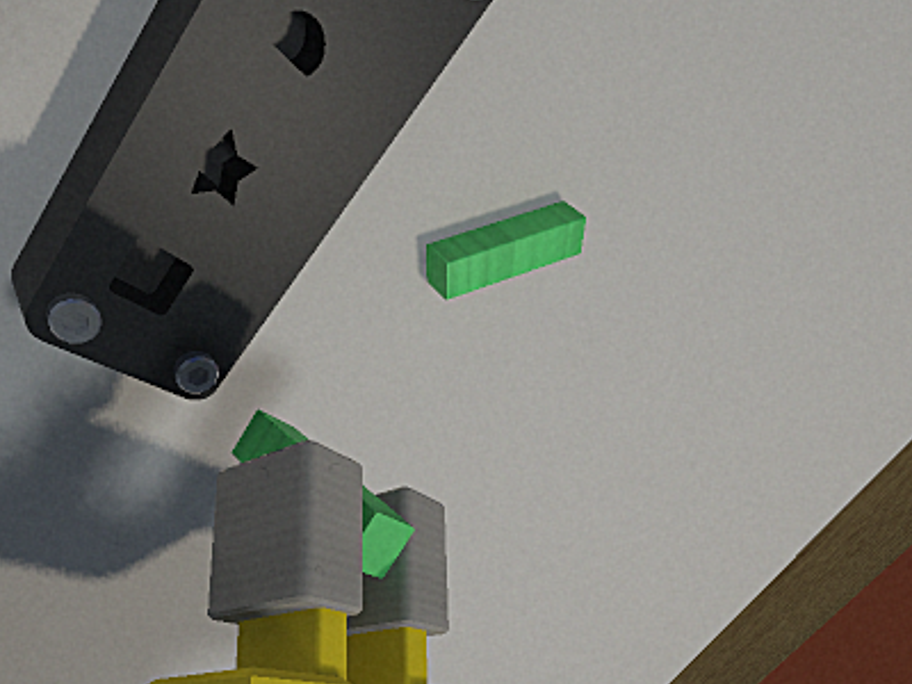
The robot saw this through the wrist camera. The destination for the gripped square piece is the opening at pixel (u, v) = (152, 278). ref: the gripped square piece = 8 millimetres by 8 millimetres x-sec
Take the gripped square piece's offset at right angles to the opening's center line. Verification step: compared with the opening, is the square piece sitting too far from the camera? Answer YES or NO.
YES
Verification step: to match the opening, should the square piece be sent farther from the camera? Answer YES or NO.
NO
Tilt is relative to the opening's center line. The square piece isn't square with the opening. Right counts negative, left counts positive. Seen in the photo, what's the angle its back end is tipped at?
-11°
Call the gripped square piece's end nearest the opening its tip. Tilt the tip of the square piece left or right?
Right
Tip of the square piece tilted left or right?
Left
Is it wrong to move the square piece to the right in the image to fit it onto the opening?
Yes
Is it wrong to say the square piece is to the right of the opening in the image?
No
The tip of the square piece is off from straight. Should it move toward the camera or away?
toward
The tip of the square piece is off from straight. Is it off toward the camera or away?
away
